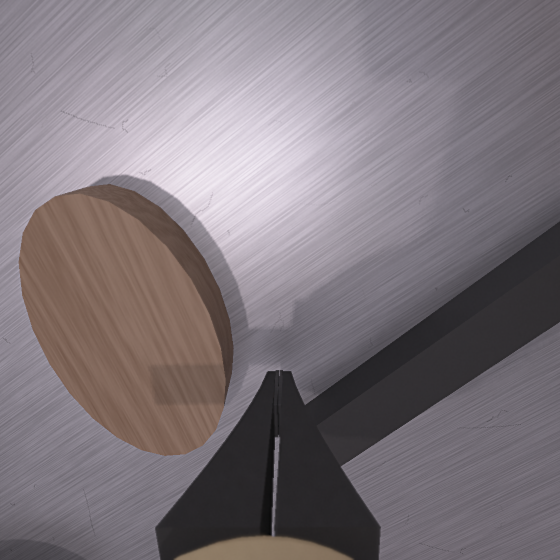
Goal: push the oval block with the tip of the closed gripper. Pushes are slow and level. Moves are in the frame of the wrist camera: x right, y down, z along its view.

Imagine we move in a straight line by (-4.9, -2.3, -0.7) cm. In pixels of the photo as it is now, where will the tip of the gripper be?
(149, 329)

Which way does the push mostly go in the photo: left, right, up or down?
left

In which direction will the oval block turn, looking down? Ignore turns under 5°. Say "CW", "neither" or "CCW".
neither
